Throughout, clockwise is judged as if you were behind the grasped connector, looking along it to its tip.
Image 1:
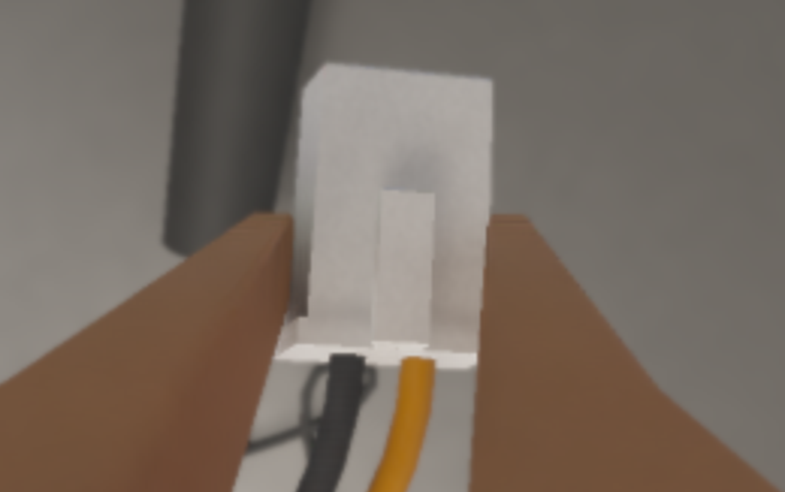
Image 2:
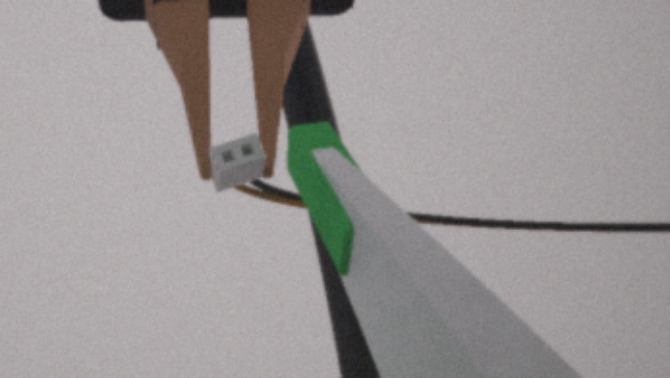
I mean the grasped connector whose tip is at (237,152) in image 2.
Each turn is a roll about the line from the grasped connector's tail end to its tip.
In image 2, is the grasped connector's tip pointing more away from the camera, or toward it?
Toward
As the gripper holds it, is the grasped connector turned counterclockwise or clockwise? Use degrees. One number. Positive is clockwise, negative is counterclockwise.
18
